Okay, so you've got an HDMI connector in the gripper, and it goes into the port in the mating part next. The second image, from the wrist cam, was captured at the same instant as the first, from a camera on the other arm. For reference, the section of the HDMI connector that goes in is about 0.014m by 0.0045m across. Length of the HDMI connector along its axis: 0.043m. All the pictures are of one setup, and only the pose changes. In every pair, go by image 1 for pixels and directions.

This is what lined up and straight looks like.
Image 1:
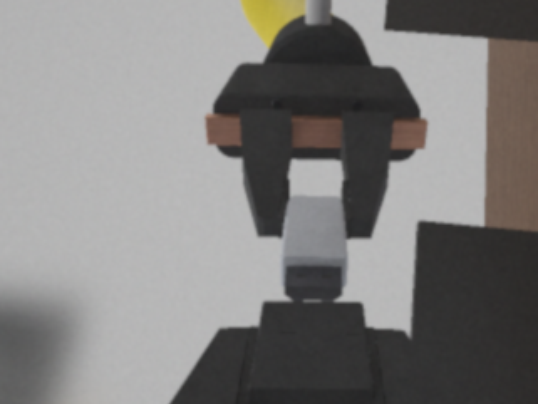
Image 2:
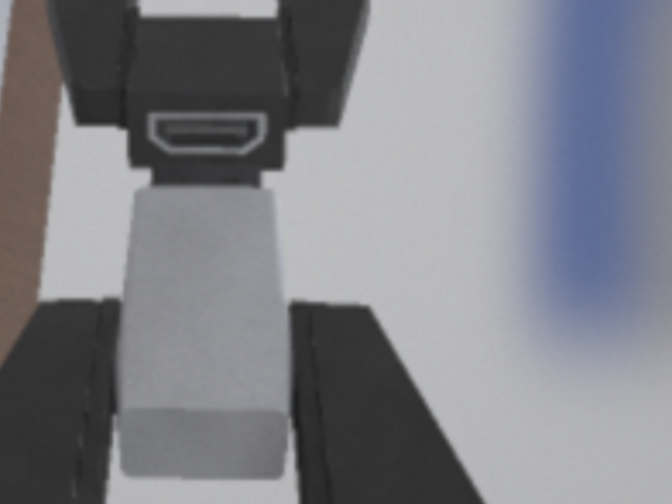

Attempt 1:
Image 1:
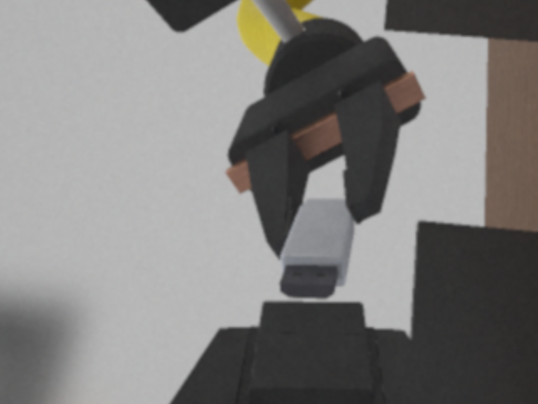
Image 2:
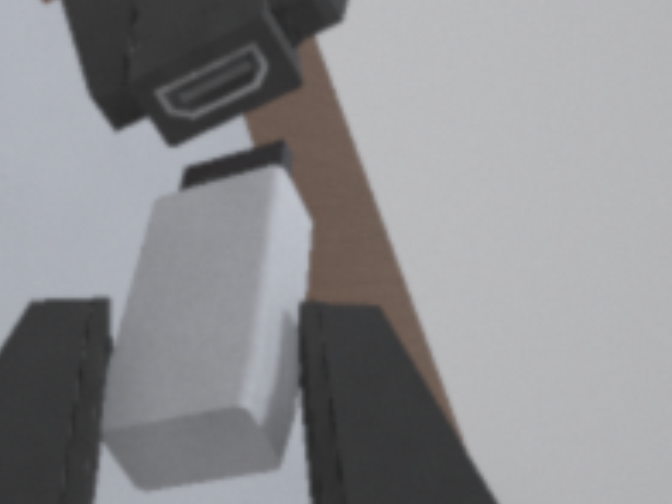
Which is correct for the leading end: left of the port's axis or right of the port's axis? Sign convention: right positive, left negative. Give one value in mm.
-1.6

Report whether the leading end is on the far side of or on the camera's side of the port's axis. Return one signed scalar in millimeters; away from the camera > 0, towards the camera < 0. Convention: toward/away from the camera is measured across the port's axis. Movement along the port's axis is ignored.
3.7

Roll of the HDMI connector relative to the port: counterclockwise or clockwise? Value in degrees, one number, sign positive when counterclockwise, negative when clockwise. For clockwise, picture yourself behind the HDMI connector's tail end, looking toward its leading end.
-5

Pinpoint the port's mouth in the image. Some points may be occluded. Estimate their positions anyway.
[312, 324]

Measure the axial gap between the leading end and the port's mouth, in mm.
16.3 mm

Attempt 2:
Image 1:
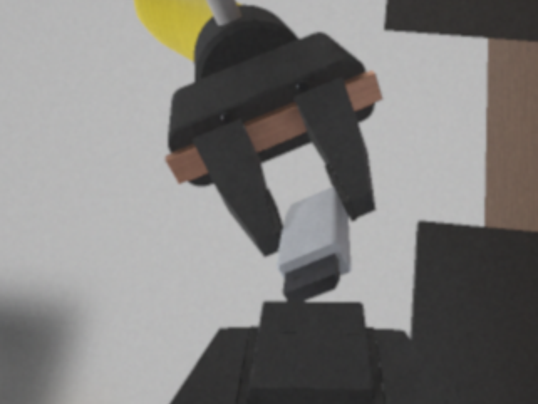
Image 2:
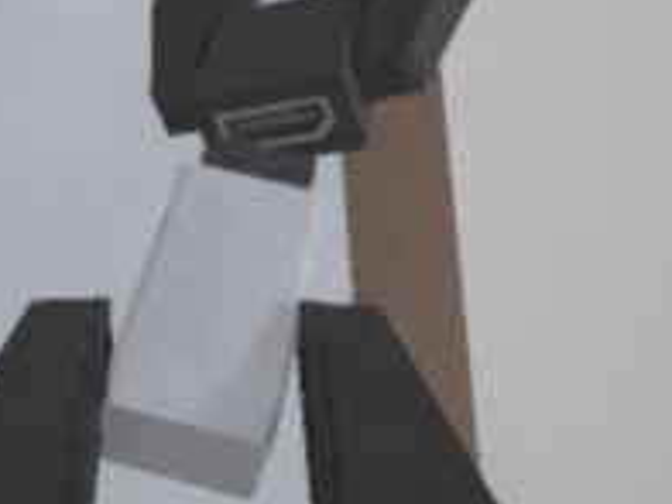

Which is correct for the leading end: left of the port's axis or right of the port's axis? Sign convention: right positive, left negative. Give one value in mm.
-0.2

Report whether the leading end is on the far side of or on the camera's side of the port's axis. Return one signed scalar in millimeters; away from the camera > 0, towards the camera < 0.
-1.8

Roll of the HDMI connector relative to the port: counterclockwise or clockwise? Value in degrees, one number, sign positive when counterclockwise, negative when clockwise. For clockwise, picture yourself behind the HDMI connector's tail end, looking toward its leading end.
-27

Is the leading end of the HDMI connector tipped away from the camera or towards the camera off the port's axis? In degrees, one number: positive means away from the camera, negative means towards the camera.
-1

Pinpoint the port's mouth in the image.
[312, 324]

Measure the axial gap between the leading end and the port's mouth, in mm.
9.7 mm

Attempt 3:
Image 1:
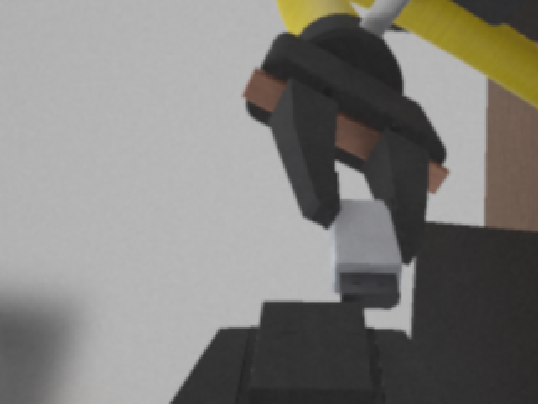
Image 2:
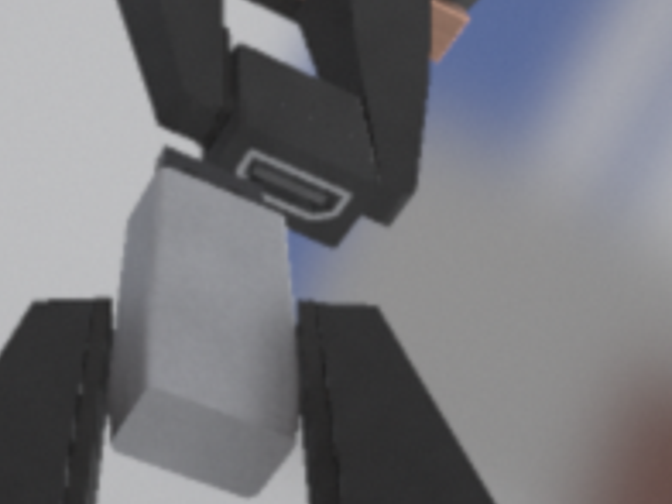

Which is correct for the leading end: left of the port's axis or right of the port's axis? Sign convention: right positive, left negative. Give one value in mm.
13.3

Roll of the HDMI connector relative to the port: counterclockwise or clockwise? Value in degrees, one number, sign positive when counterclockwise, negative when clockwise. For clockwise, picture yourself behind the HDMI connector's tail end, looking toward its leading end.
1

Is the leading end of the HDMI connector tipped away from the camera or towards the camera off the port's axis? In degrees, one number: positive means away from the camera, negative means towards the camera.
0

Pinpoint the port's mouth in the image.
[312, 324]

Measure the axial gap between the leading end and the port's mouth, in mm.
7.0 mm

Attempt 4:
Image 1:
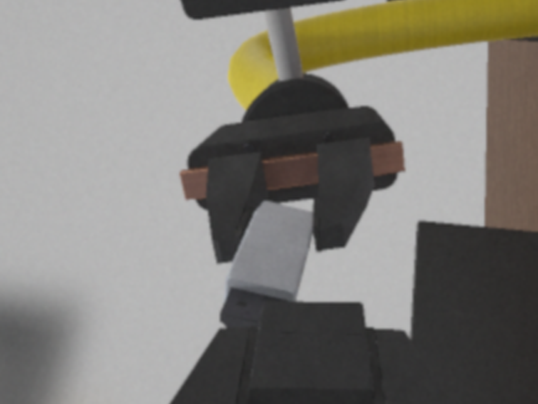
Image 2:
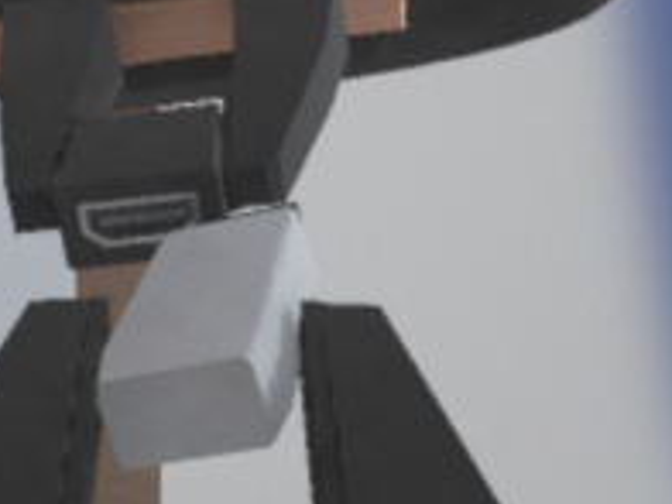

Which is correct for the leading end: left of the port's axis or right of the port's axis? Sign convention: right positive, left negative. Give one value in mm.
-14.0

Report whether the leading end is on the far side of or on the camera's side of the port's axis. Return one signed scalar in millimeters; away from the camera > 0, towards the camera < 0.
3.6

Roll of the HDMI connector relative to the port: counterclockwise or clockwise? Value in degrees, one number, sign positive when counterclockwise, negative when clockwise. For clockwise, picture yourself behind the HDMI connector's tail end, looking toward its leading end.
9

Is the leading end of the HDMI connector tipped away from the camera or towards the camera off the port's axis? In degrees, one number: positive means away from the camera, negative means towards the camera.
6

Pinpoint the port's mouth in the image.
[312, 324]

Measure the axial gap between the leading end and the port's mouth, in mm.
1.2 mm
